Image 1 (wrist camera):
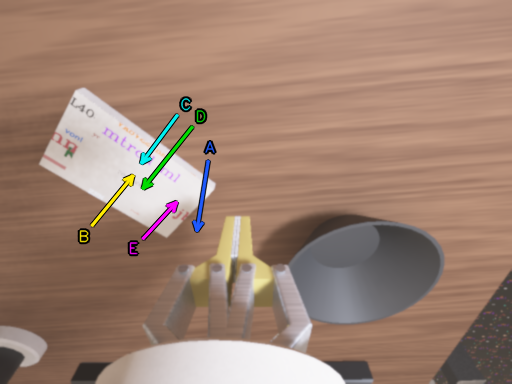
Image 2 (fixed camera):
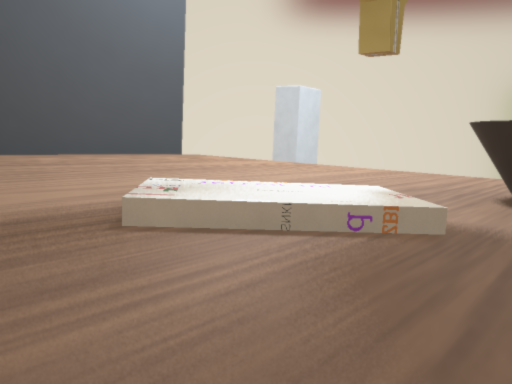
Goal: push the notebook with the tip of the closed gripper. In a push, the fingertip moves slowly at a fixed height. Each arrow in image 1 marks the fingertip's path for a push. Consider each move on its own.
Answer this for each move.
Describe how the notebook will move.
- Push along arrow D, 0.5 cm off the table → It slides, and turns clockwise by about 30° (seen from above).
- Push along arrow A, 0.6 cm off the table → It slides, and turns clockwise by about 35° (seen from above).
